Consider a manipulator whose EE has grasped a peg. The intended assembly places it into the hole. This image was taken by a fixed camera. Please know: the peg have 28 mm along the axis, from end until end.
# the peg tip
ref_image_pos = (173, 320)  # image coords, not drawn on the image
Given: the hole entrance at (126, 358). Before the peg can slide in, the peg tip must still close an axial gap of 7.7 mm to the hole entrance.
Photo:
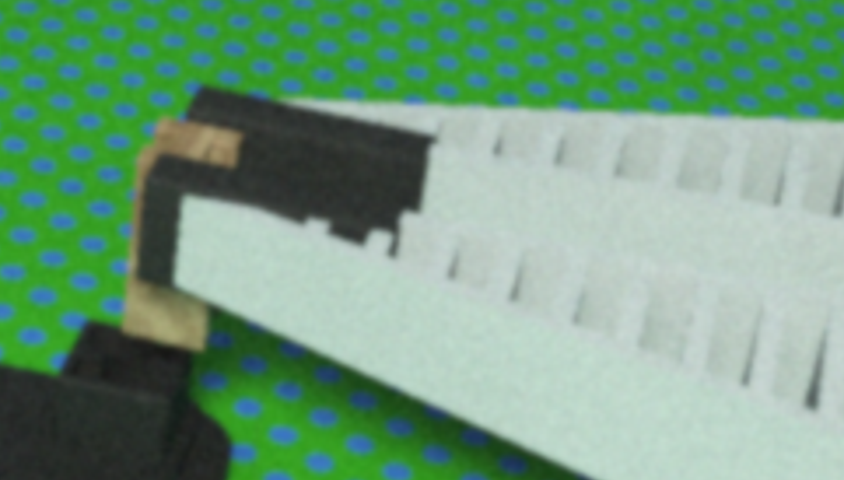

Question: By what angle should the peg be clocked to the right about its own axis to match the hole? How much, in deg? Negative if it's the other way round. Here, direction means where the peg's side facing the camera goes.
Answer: +2
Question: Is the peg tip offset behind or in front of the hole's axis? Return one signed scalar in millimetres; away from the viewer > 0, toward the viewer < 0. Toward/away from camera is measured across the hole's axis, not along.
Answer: -0.7
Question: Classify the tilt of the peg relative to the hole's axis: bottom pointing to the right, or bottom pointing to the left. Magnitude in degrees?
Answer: 0°
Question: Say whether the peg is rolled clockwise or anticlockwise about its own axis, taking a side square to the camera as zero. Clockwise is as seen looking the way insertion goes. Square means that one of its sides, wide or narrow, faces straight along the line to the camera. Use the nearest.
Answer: clockwise
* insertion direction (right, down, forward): [-0.11, 0.82, 0.56]
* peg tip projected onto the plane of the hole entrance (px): (168, 365)
